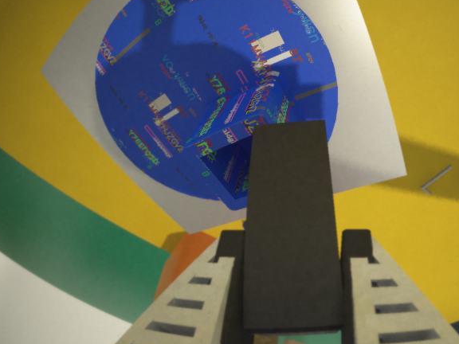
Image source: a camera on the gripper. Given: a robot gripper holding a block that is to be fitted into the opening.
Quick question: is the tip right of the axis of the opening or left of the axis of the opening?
right
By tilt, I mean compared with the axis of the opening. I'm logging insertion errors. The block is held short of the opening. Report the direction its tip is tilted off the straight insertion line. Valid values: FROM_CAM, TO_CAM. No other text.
TO_CAM
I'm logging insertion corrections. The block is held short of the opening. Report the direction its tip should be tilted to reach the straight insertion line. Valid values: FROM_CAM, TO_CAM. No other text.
FROM_CAM
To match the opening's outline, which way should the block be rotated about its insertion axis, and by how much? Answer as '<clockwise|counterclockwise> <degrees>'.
counterclockwise 20.3
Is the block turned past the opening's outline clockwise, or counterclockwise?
clockwise
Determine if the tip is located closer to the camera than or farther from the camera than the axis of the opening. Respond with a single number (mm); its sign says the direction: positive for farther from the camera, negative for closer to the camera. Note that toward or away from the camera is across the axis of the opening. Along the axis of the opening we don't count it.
-25
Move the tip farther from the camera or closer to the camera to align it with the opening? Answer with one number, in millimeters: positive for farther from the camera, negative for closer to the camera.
+25
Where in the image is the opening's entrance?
[243, 170]
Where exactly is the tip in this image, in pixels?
[292, 142]
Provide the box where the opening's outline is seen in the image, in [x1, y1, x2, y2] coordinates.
[199, 133, 287, 199]
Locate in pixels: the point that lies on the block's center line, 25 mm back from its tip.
[293, 219]
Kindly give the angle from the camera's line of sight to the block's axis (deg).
48.2
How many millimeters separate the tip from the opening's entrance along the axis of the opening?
11 mm
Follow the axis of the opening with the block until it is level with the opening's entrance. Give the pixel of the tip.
[295, 124]
